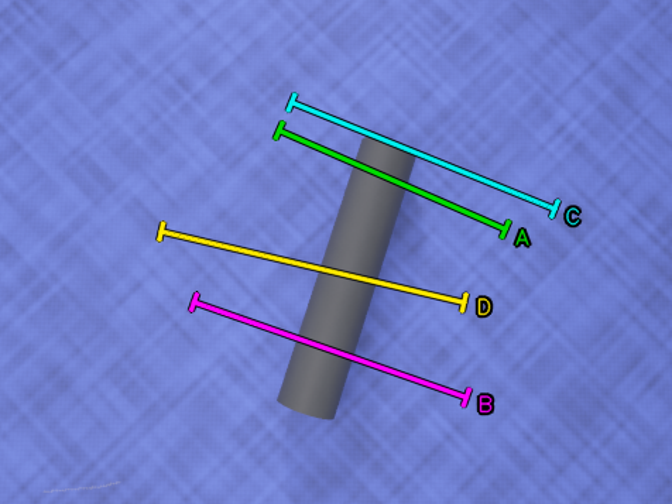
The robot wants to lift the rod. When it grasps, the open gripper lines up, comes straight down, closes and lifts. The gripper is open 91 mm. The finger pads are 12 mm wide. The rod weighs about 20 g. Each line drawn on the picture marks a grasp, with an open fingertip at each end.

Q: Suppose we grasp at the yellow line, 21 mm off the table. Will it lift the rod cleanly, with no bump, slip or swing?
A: No.
